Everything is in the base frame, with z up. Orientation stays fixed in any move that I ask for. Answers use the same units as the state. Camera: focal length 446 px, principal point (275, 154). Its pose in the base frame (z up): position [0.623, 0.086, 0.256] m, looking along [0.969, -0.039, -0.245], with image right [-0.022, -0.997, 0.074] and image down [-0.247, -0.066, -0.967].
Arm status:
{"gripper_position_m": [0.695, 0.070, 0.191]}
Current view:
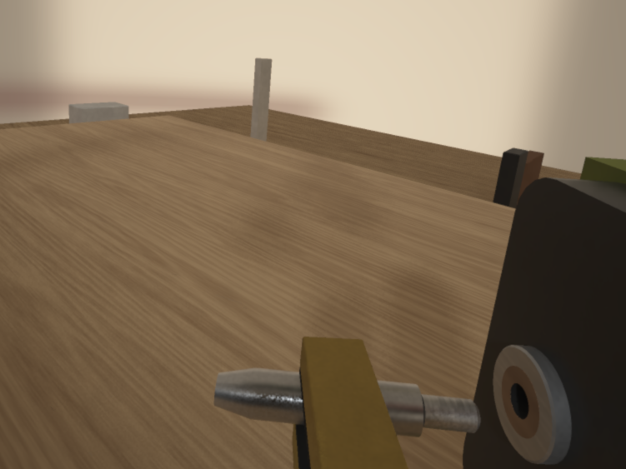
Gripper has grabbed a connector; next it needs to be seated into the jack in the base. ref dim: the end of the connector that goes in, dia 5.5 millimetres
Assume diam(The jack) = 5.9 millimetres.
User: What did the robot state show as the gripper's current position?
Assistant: [0.695, 0.070, 0.191]
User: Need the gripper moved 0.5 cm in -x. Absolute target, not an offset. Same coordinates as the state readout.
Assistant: [0.690, 0.070, 0.191]
